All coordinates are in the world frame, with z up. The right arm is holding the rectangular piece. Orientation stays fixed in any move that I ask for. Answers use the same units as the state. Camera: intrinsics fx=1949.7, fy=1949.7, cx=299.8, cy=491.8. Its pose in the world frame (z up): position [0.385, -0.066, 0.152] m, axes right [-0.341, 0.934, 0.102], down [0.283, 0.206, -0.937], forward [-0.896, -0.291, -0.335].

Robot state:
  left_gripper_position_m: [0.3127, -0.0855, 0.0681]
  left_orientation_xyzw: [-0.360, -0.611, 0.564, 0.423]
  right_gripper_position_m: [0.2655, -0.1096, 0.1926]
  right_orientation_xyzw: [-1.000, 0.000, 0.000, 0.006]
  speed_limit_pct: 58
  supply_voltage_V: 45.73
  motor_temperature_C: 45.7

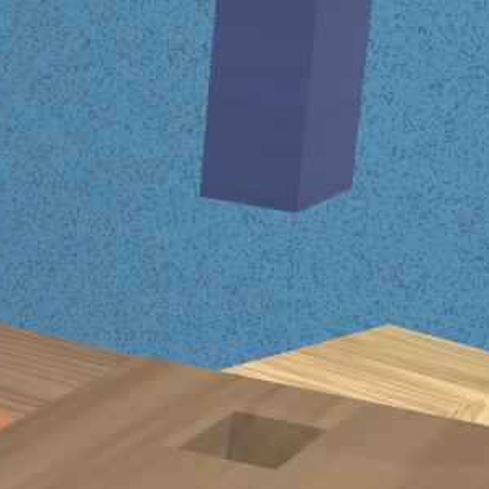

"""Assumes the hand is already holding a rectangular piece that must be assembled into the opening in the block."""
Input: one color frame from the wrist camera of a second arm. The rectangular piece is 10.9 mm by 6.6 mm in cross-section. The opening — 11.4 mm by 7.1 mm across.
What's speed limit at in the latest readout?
58%

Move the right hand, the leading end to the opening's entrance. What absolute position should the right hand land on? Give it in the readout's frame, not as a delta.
[0.2656, -0.1097, 0.1760]

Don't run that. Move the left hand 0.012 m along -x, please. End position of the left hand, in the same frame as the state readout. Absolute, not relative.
[0.3007, -0.0855, 0.0681]
